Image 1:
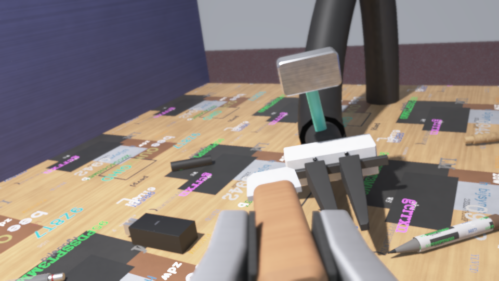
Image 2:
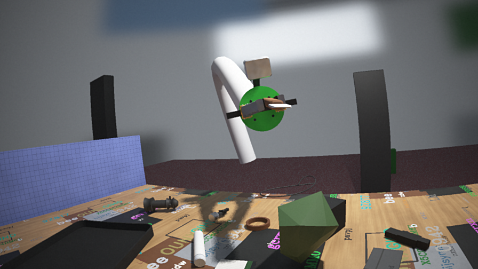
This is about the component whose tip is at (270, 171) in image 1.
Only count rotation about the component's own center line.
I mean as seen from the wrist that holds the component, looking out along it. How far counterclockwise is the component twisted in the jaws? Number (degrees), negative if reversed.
11
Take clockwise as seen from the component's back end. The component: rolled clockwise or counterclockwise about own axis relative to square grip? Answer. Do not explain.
Counterclockwise
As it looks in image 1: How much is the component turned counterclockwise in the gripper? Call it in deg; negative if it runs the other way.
11
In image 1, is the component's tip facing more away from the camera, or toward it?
Away
